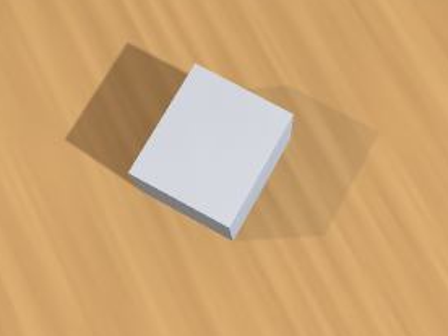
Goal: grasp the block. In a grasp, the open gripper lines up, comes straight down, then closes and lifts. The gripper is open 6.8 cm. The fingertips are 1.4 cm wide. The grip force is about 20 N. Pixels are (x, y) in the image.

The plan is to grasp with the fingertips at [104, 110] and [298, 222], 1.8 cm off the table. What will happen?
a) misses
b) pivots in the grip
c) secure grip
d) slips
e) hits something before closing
c
